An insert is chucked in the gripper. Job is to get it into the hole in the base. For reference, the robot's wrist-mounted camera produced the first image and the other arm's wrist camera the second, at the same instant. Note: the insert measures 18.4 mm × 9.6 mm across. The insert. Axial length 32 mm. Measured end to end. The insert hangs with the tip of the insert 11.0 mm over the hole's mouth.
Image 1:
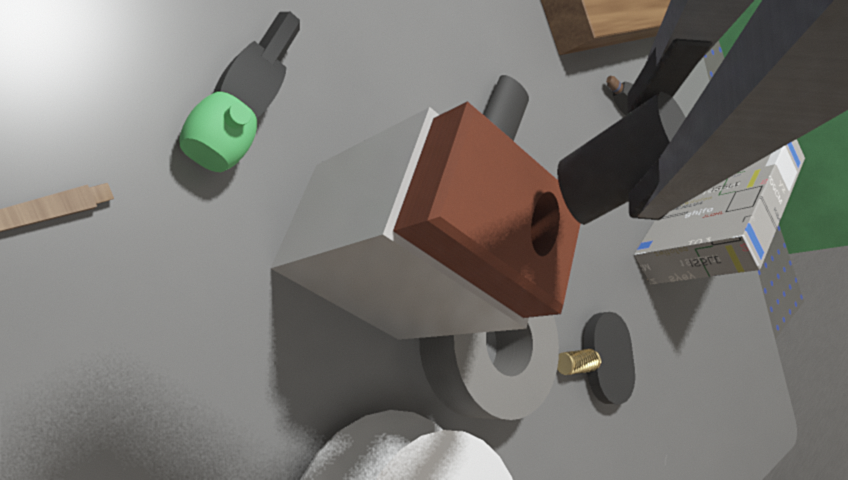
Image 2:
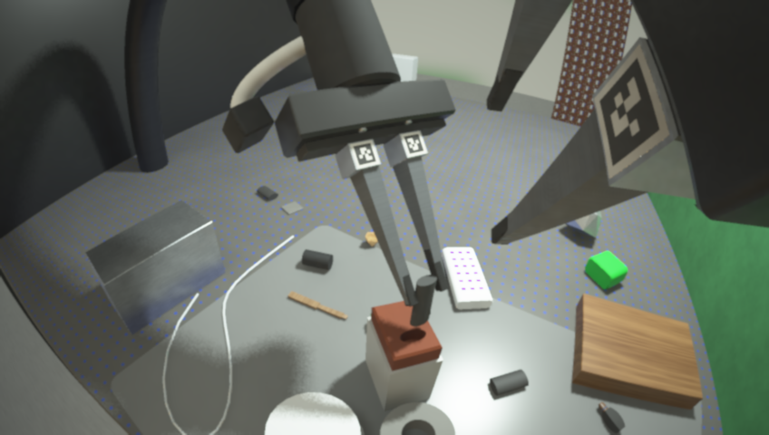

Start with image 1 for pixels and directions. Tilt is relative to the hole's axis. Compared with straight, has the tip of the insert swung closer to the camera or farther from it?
farther
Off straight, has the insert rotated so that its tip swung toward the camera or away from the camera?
Away from the camera
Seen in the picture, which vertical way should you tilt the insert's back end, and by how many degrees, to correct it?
Down, 12°
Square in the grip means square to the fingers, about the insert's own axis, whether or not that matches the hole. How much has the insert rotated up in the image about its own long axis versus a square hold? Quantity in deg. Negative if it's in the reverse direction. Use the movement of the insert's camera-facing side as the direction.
-14
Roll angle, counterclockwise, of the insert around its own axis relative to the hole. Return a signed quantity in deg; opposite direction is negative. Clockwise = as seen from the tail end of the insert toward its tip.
29
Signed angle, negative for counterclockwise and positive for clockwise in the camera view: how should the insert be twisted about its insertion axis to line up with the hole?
29°
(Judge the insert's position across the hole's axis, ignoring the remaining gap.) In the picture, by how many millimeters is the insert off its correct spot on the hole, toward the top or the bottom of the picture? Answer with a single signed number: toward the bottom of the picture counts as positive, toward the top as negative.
-6.2 mm
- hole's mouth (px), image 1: (545, 223)
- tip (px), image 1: (573, 191)
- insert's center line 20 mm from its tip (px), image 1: (633, 154)
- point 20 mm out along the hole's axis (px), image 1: (609, 207)
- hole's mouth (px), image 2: (413, 335)
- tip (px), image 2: (419, 320)
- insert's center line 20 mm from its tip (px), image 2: (424, 296)
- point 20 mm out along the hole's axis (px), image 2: (416, 317)
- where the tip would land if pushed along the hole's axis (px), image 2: (417, 330)
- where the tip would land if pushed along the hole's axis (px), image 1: (540, 200)
